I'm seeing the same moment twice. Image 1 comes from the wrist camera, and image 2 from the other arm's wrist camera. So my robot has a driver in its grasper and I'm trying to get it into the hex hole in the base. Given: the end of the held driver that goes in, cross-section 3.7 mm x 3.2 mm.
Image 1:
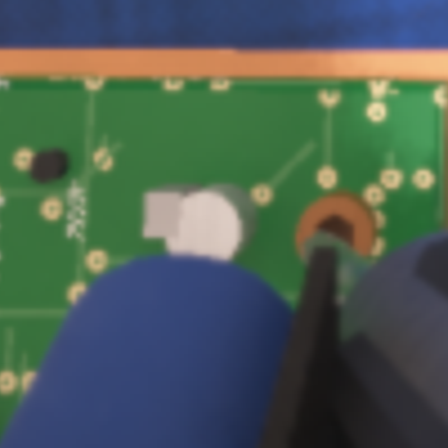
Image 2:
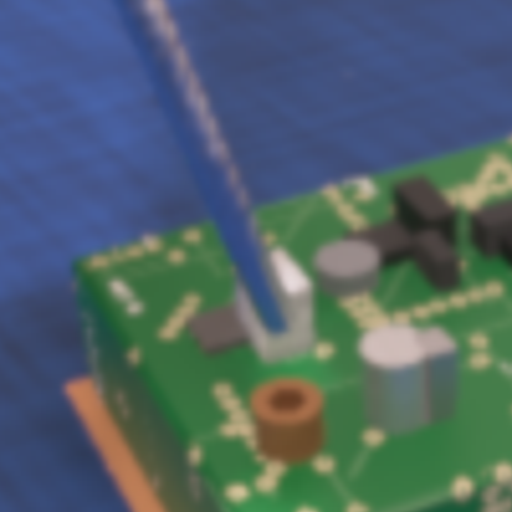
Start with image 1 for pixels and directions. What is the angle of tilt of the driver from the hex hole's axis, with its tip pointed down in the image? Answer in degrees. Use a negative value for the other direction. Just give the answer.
+0.4
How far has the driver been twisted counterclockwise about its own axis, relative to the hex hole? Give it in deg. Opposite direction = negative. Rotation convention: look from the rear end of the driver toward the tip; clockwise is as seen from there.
+8.9
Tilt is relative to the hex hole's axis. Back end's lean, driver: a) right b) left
a
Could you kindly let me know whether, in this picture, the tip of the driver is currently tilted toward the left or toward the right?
The tip is tilted toward the left.
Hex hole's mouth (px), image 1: (334, 236)
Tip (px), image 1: (320, 250)
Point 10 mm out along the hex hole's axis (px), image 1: (318, 251)
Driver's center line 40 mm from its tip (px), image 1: (409, 331)
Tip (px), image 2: (280, 324)
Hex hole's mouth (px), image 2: (286, 400)
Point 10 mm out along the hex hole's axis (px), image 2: (281, 318)
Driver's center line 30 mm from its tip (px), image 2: (170, 72)
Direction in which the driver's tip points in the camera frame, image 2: [0.29, 0.64, 0.71]
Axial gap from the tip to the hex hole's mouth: 0.009 m
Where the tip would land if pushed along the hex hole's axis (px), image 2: (286, 400)
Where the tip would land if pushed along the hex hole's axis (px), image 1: (334, 237)
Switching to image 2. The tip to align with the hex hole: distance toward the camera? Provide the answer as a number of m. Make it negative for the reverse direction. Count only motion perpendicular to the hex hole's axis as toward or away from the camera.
0.000
